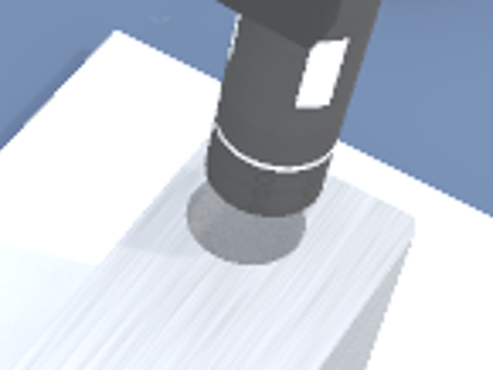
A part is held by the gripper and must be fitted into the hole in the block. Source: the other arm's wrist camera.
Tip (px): [263, 173]
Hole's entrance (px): [245, 218]
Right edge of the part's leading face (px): [322, 187]
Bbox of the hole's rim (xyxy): [186, 172, 305, 265]
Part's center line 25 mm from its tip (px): [293, 61]
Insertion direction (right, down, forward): [-0.07, 0.49, 0.87]
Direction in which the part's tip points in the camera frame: [-0.11, 0.51, 0.85]
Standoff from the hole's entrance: 14 mm
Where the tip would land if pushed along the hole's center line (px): [252, 225]
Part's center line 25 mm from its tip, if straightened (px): [287, 64]
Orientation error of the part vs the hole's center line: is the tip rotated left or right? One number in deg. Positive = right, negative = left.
-2
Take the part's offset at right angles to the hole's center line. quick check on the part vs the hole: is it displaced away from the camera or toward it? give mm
toward the camera, 2 mm
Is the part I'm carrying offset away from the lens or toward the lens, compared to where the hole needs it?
It's offset toward the lens.
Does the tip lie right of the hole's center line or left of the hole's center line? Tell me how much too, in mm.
Right, 1 mm
